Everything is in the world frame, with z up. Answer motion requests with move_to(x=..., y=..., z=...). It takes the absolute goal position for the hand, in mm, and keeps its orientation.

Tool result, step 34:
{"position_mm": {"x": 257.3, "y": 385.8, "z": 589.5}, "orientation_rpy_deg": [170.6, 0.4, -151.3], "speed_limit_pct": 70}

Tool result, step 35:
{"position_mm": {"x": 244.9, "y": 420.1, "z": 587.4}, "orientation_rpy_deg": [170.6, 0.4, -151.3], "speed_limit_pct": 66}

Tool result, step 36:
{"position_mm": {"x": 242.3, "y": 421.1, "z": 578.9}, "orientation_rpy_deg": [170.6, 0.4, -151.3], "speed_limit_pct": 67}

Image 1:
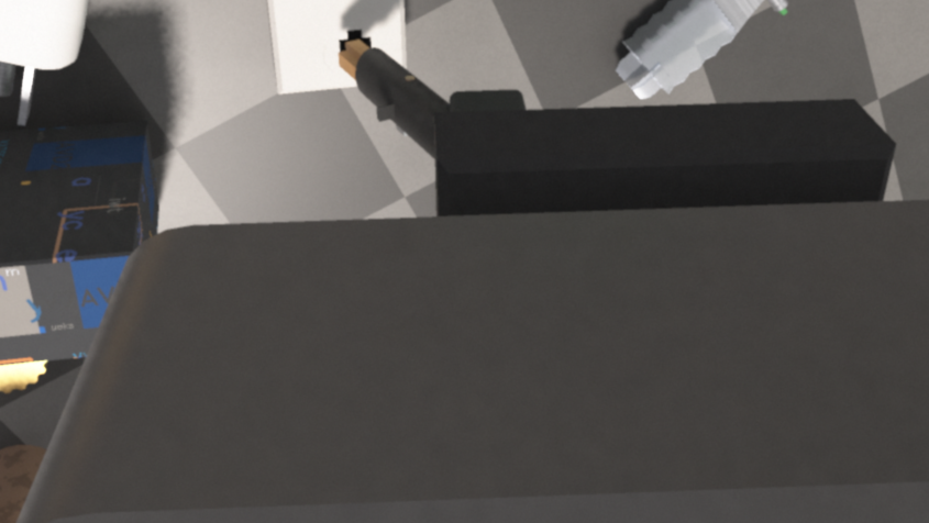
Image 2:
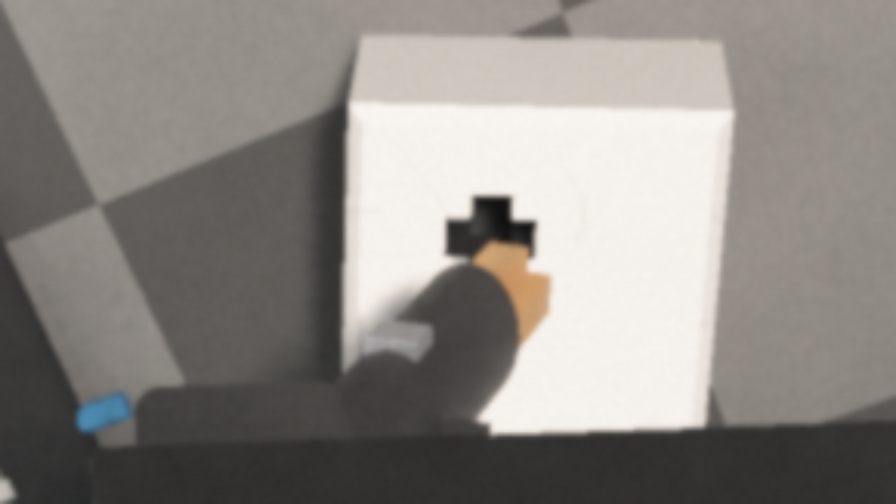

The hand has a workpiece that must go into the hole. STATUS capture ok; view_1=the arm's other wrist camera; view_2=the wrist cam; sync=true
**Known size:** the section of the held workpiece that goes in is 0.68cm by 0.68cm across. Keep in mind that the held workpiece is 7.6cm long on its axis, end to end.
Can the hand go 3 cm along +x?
move_to(x=272.3, y=421.1, z=578.9)
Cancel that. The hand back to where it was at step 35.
move_to(x=244.9, y=420.1, z=587.4)
